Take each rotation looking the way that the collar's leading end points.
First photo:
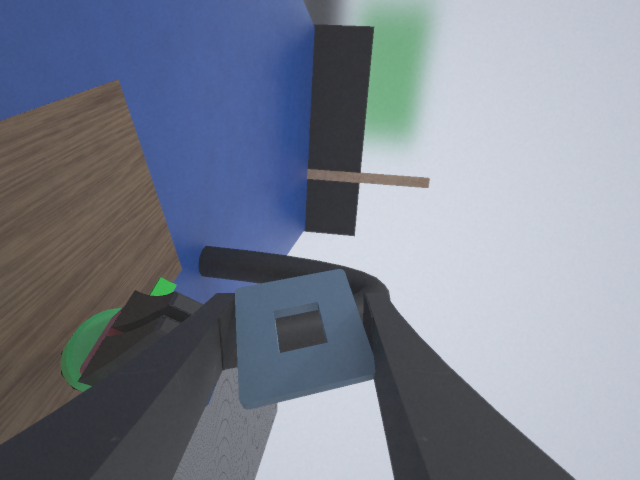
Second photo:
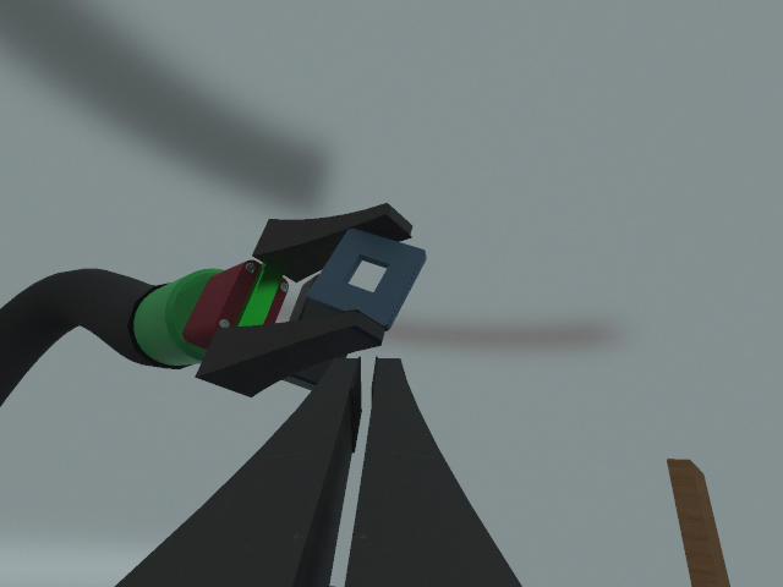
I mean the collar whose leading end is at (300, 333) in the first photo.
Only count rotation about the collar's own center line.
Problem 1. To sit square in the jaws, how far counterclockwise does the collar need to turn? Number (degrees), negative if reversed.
-13
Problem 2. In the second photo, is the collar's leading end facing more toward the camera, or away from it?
Toward
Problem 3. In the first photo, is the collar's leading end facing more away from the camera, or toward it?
Away
